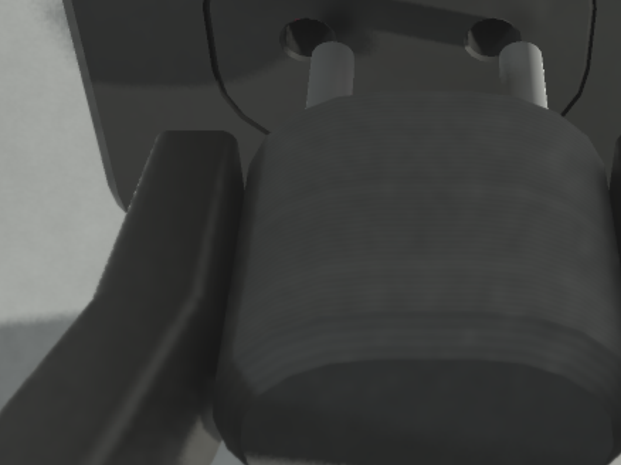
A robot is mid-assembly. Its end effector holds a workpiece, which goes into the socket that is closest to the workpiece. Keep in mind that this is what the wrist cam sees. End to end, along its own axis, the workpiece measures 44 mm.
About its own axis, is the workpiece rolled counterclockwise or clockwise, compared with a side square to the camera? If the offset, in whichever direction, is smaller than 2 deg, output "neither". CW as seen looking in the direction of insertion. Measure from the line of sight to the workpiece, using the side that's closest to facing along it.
neither
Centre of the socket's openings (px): (400, 40)
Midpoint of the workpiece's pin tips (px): (426, 54)
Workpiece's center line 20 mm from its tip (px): (426, 200)
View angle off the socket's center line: 40 deg
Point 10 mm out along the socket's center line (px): (398, 106)
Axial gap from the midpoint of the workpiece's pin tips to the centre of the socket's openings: 2 mm
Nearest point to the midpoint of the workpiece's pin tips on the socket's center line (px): (399, 54)
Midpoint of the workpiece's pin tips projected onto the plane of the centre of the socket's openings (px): (426, 40)
